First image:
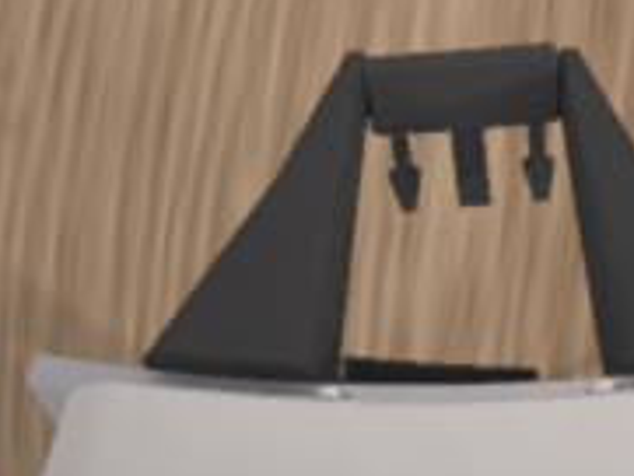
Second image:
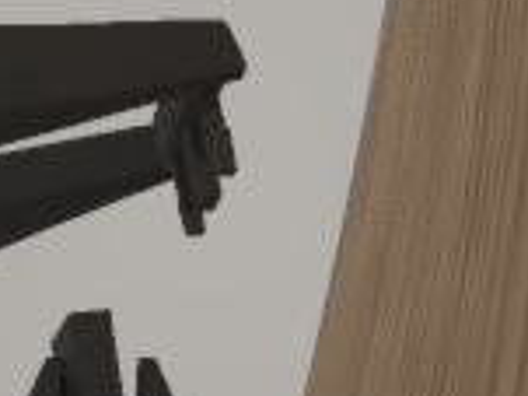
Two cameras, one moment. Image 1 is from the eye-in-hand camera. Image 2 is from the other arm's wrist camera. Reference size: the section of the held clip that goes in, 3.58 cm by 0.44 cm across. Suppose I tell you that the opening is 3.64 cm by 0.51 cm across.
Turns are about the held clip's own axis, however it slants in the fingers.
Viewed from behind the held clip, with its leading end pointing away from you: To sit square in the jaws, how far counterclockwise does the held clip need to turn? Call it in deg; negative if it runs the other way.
-1
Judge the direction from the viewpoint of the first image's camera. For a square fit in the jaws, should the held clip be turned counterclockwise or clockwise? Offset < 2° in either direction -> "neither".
neither
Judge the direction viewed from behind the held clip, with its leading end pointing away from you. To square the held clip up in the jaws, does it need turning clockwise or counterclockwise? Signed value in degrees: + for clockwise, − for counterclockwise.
1
